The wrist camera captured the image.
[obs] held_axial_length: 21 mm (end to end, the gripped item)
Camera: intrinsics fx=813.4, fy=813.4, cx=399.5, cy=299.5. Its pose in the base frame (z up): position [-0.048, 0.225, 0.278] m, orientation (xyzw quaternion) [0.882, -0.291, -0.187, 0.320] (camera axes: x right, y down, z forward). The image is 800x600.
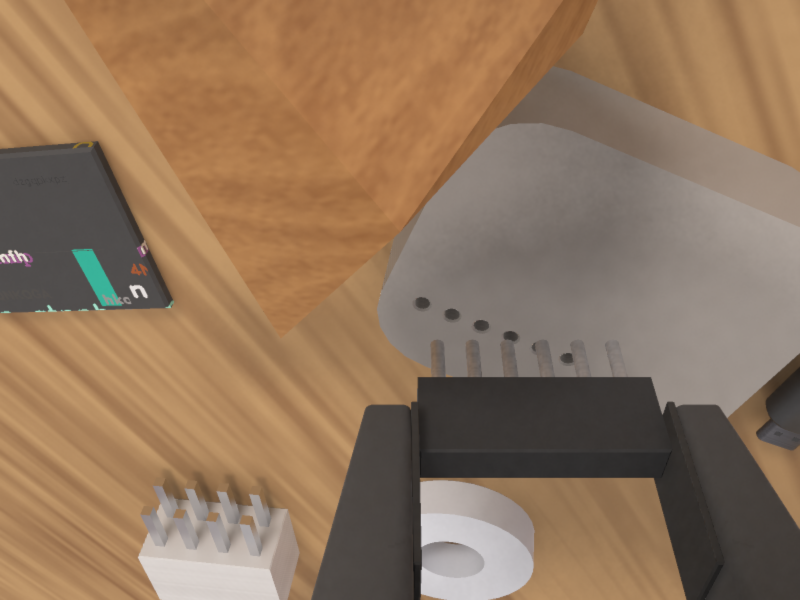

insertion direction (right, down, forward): [0.14, -0.67, 0.73]
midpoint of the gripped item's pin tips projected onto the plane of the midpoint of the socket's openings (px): (526, 306)
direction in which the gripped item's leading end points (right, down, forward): [0.00, -0.68, 0.73]
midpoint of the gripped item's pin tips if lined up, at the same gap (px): (492, 370)
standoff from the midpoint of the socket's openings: 8.1 mm

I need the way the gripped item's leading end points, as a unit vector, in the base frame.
[-0.11, 0.10, -0.99]
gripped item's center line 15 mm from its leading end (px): (537, 426)
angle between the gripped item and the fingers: 0°

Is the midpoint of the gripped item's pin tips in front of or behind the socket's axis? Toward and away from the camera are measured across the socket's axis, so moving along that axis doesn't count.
in front

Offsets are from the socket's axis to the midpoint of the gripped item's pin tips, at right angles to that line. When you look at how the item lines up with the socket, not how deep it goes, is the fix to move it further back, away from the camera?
Yes

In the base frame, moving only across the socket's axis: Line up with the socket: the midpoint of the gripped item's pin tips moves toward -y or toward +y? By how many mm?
-y, 2.1 mm

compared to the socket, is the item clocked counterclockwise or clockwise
counterclockwise

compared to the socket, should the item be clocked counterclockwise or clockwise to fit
clockwise

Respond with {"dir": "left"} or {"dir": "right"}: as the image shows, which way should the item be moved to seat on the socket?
{"dir": "left"}

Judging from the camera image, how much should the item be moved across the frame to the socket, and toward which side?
4.4 mm toward the left

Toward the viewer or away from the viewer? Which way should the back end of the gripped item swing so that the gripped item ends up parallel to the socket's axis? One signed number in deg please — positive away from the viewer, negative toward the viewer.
-1

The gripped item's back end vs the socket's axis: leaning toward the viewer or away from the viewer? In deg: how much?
away, 1°
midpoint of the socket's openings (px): (495, 332)

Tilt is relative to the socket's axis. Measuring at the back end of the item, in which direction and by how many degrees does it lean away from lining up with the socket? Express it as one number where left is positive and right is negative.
-8°

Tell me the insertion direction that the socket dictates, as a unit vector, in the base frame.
[0.00, 0.00, -1.00]
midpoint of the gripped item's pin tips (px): (524, 344)
